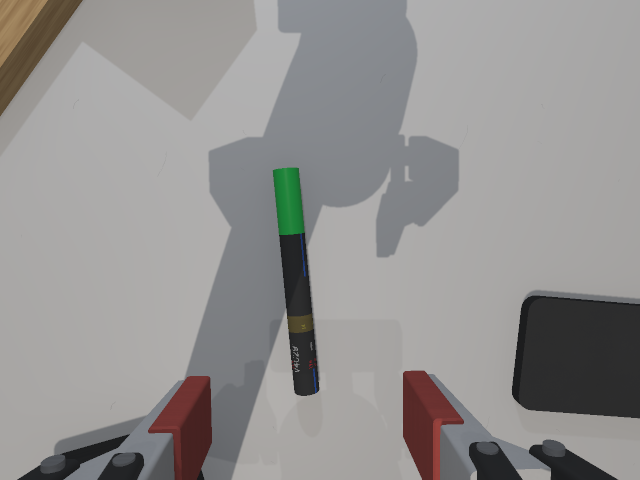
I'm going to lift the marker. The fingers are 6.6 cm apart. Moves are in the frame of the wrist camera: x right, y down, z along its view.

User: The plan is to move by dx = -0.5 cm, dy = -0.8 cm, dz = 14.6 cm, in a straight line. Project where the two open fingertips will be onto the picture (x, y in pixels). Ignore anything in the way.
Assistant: (258, 313) and (354, 311)

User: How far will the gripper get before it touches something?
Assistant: About 12.9 cm

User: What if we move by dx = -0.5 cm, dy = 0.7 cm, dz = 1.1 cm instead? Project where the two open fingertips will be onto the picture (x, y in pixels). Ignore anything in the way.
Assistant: (205, 416) and (383, 411)

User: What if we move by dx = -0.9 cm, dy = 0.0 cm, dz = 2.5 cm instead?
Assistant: (204, 384) and (367, 380)

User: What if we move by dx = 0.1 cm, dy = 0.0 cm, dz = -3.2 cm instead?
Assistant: (186, 458) and (430, 450)

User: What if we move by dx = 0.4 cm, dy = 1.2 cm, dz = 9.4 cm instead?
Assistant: (261, 364) and (377, 361)
